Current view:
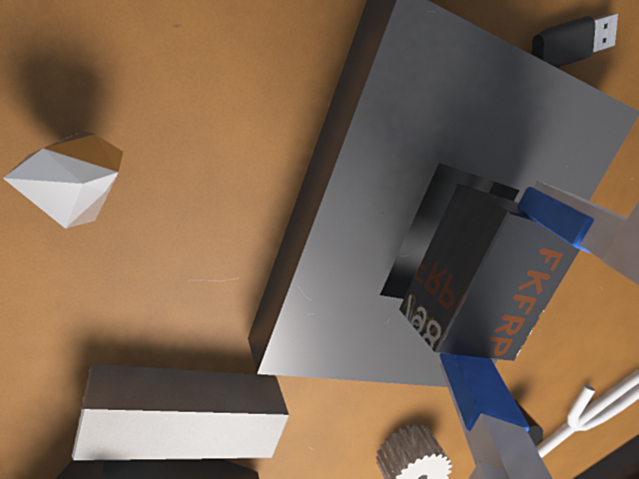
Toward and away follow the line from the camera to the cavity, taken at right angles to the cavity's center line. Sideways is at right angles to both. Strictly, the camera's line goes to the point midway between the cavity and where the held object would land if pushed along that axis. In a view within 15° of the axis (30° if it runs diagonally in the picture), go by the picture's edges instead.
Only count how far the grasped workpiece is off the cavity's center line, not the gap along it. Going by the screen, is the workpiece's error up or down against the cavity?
The error is down on the screen.
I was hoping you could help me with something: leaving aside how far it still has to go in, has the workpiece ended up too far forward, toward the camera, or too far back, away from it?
back
